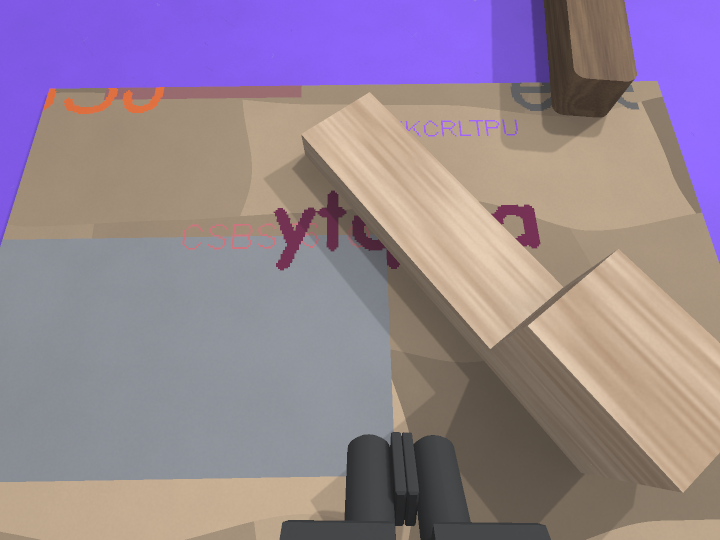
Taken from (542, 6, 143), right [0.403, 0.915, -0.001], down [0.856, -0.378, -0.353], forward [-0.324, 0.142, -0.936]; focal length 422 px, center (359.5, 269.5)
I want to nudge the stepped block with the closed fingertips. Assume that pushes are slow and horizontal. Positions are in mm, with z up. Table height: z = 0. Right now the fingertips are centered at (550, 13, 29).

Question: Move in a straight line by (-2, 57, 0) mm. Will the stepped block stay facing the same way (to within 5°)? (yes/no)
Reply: no

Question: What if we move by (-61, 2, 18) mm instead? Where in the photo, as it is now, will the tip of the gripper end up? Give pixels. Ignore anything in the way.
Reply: (311, 212)
